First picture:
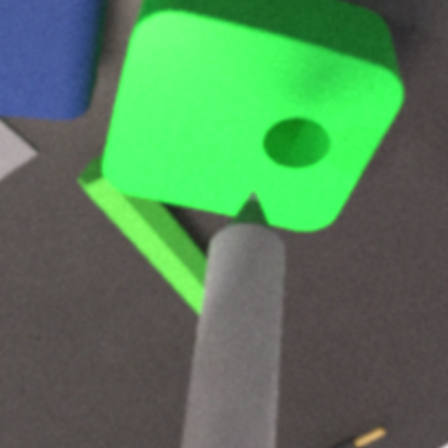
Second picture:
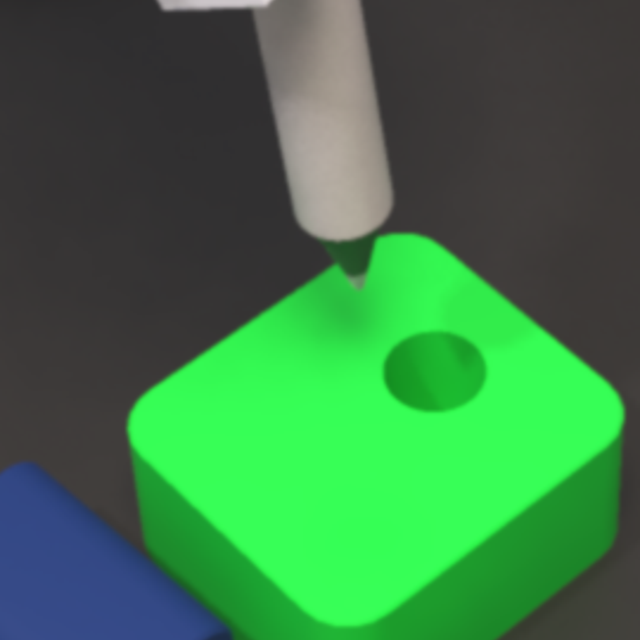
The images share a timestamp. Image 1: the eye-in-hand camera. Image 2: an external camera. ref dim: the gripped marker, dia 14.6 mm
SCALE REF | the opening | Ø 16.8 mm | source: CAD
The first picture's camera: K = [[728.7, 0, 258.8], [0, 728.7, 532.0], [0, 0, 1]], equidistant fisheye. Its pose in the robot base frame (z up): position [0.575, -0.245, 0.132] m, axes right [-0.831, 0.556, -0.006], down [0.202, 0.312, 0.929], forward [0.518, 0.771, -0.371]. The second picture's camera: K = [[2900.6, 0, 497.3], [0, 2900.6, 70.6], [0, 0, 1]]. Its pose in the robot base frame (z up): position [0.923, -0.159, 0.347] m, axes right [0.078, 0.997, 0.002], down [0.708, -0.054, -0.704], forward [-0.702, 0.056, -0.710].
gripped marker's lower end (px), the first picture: (253, 193)
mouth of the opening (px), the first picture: (296, 143)
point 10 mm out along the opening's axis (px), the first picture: (297, 168)
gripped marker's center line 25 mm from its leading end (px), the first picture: (245, 271)
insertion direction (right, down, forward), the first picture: [0.01, -0.93, 0.37]
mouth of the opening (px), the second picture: (434, 371)
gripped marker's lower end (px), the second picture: (359, 286)
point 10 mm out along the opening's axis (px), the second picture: (433, 331)
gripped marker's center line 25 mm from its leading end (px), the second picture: (338, 175)
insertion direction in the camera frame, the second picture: [0.00, 0.70, 0.71]
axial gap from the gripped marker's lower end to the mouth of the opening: 27.1 mm
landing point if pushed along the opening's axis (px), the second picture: (364, 397)
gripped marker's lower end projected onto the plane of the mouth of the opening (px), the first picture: (254, 121)
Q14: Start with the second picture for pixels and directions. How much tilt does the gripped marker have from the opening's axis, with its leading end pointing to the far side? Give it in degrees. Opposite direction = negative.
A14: 0
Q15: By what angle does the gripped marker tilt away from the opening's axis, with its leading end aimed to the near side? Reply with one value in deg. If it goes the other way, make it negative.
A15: 0
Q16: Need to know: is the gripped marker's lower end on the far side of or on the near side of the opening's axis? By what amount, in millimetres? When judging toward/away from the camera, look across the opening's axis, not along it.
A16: 4.8 mm to the near side
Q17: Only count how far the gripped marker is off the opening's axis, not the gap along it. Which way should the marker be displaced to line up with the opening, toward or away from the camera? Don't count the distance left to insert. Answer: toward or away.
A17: away
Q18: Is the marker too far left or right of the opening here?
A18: left
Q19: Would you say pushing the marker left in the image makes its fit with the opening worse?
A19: Yes
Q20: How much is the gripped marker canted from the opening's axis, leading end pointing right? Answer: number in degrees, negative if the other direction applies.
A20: 5
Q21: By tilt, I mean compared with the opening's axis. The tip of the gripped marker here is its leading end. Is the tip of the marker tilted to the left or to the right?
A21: The tip is tilted to the right.
